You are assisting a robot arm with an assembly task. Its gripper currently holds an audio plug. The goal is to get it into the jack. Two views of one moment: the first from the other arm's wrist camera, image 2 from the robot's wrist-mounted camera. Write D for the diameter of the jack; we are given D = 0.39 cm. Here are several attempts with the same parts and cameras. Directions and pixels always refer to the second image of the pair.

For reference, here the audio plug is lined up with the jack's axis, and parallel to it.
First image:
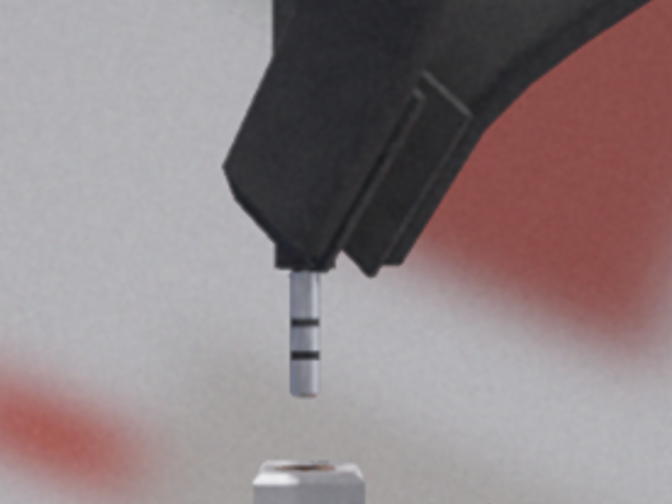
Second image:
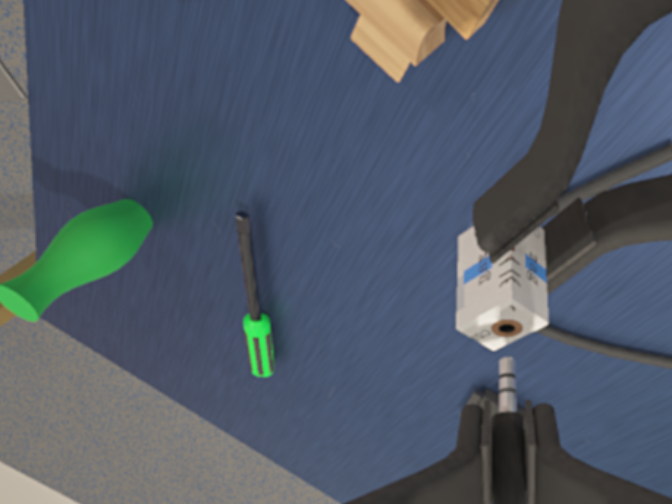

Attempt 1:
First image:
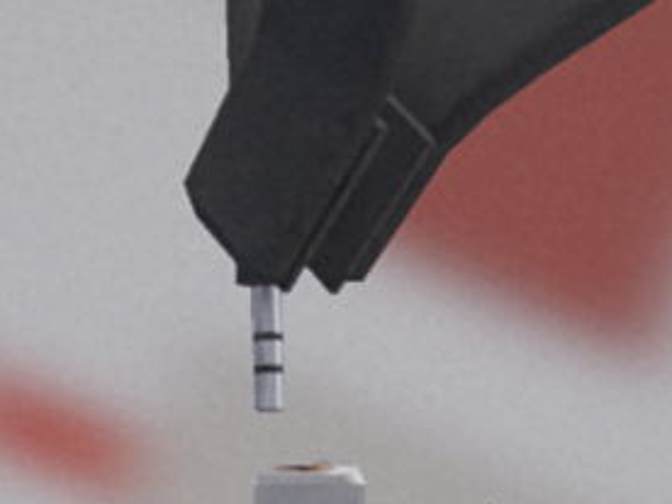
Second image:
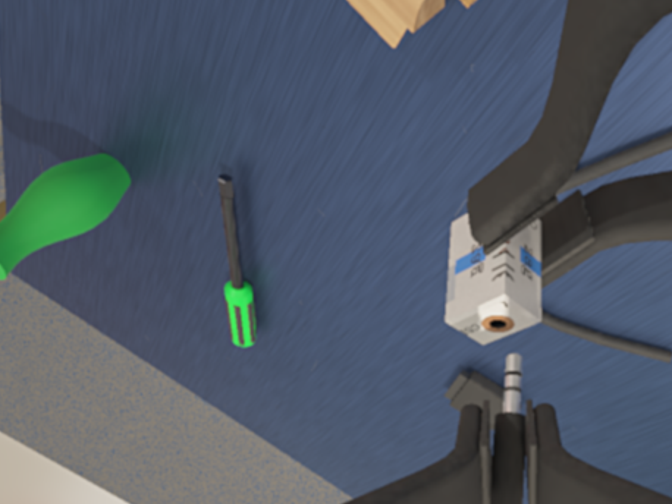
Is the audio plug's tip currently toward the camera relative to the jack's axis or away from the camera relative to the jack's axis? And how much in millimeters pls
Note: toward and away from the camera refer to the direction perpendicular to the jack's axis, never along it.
2.1 mm away
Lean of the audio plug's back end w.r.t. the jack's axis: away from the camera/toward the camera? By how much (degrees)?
4 degrees away
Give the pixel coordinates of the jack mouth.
(497, 323)

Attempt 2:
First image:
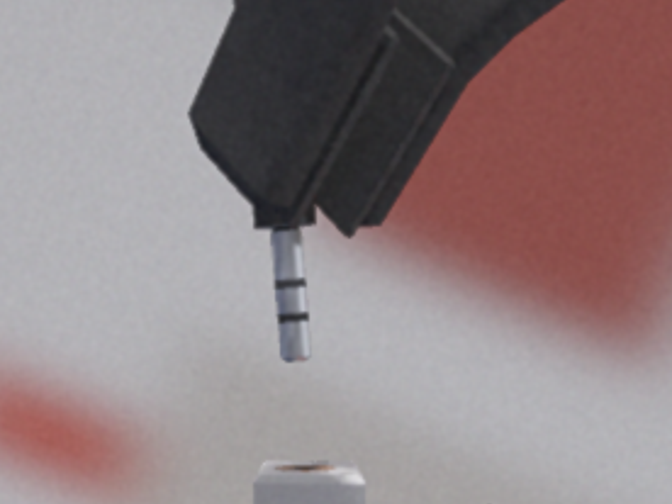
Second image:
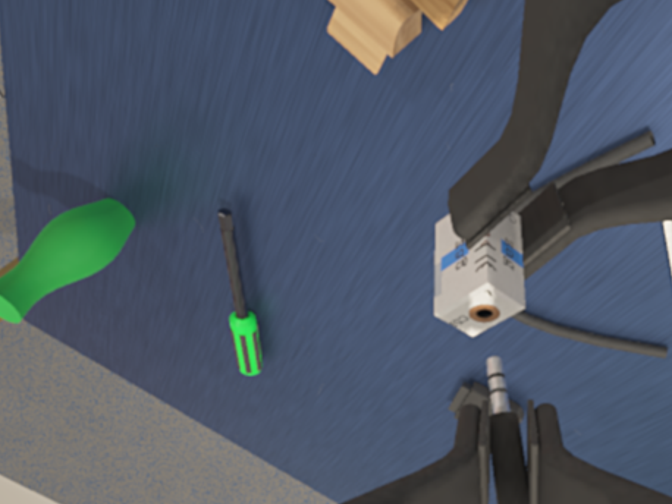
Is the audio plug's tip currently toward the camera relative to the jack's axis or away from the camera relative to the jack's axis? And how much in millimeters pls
0.4 mm toward
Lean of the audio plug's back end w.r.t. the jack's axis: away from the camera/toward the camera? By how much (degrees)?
1 degree away
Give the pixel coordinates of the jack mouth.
(484, 313)

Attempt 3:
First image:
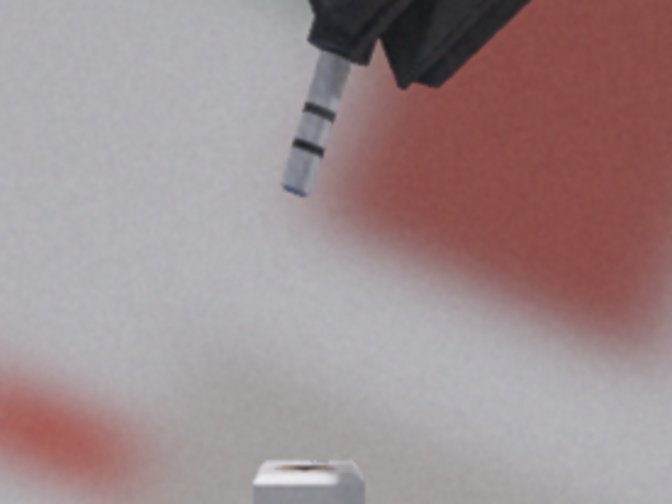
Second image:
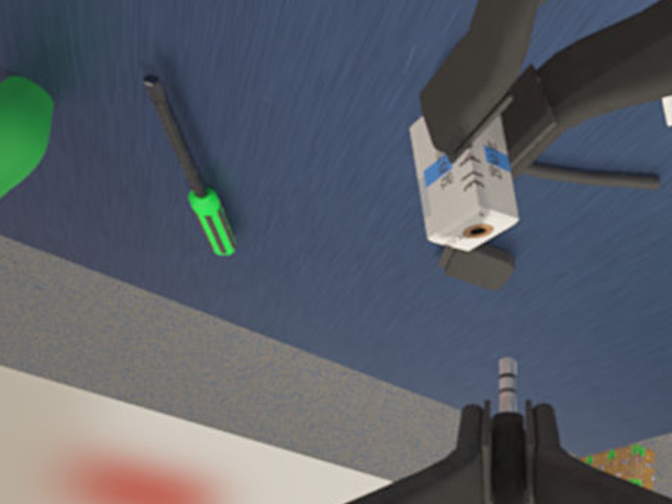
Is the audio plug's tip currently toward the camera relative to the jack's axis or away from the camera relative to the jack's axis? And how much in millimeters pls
0.2 mm away
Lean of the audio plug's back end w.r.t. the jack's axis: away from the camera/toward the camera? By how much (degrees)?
19 degrees toward
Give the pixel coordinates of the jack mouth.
(478, 231)

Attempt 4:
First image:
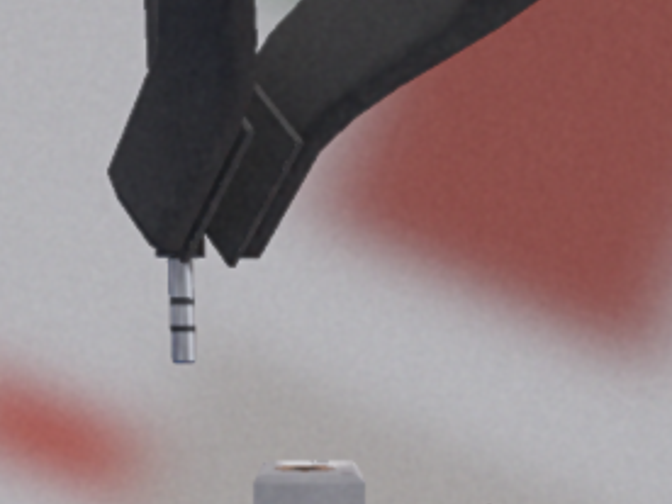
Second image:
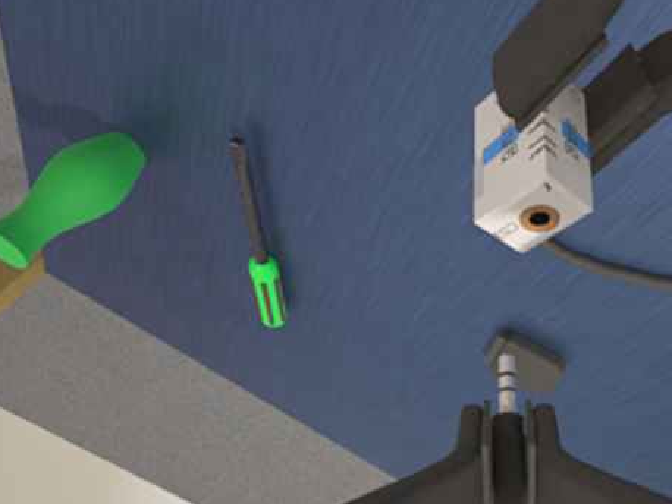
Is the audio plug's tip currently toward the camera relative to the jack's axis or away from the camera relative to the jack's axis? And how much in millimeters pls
29.1 mm away
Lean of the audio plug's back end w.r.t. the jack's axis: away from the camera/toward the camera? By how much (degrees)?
0 degrees
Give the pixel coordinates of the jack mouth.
(539, 219)
